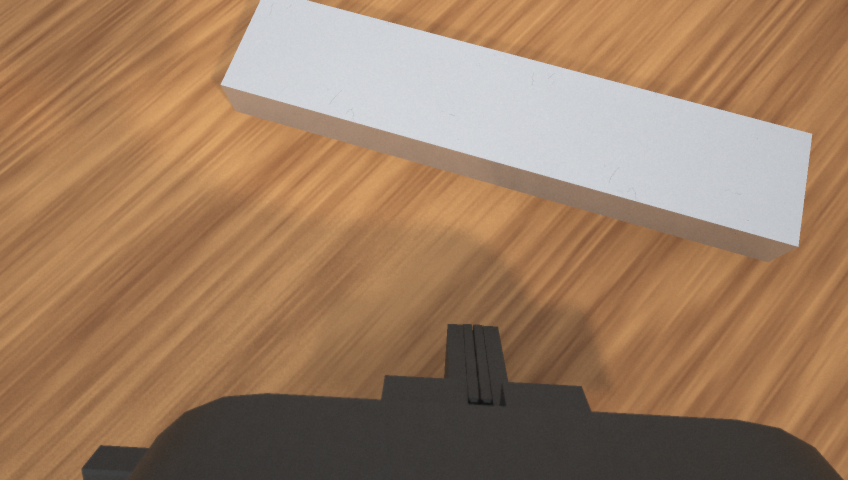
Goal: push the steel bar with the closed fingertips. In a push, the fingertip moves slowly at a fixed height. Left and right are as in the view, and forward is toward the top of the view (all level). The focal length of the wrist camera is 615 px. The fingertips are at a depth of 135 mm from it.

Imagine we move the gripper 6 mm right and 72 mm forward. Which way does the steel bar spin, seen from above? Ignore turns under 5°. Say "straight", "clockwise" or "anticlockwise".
clockwise
